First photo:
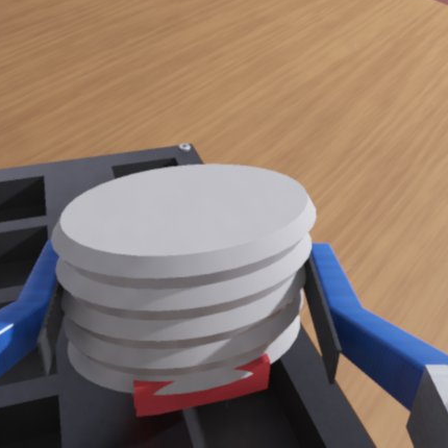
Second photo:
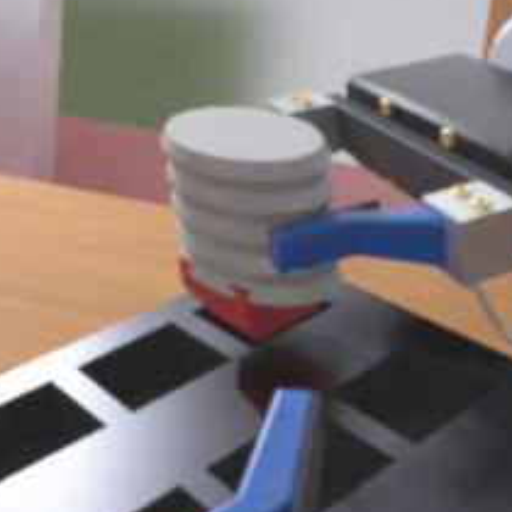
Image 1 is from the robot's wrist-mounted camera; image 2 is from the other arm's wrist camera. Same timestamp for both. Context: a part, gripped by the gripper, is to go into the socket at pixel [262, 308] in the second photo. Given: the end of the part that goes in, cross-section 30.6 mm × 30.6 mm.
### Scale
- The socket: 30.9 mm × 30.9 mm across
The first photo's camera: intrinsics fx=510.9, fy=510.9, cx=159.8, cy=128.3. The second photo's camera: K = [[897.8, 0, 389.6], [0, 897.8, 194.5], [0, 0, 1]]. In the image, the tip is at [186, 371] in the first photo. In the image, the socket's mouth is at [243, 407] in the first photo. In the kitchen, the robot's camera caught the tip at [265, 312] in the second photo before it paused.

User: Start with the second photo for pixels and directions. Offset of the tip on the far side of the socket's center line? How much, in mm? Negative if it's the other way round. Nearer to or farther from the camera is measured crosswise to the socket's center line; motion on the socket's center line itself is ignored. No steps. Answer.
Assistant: -15.4

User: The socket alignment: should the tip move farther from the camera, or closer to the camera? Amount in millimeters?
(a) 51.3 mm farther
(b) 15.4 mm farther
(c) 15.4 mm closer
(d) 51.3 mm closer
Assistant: b

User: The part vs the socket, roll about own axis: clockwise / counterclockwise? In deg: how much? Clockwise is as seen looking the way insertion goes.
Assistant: clockwise, 1 degree

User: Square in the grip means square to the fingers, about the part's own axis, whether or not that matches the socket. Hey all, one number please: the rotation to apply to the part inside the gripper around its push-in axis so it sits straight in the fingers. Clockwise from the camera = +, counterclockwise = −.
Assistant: 15°

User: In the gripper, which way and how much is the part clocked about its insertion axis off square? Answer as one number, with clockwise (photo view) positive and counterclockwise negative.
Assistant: -15°

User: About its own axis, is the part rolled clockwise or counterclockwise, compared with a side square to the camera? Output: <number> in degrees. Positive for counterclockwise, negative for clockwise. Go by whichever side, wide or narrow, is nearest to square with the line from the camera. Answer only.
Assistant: 33
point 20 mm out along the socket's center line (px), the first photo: [248, 354]
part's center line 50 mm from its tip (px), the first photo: [187, 215]
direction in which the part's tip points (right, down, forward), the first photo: [0.02, 0.89, 0.46]
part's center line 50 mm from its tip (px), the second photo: [243, 143]
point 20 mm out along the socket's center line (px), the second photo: [254, 248]
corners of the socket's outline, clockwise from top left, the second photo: [189, 312], [271, 273], [336, 304], [252, 349]
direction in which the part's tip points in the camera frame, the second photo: [0.06, 0.92, 0.40]
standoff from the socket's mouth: 7.5 mm
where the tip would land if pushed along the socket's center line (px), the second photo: [268, 335]
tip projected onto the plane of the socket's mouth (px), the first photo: [186, 390]
